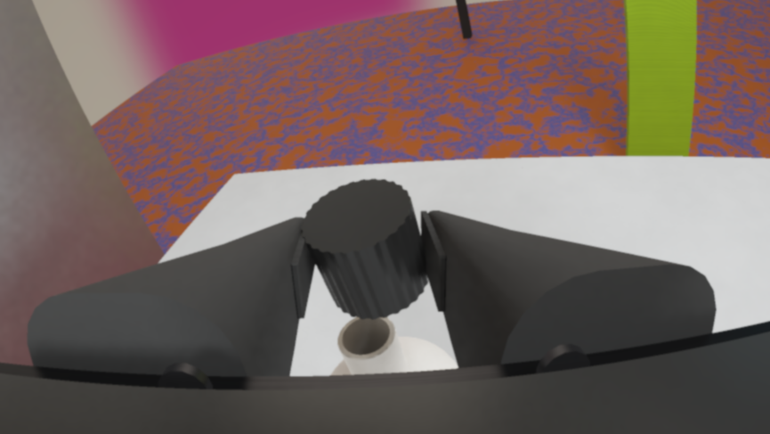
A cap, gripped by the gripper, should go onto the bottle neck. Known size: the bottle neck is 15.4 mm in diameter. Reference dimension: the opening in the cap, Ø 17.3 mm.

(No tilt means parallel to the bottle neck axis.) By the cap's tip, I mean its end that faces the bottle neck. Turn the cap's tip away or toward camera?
toward
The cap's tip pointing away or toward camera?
away
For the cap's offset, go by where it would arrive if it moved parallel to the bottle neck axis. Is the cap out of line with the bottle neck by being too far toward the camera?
Yes
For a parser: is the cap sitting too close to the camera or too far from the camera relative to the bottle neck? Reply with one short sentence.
It is too close to the camera.
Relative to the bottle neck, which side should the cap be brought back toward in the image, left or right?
Left
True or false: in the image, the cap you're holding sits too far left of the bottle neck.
False
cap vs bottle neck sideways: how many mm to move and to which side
7.4 mm, left
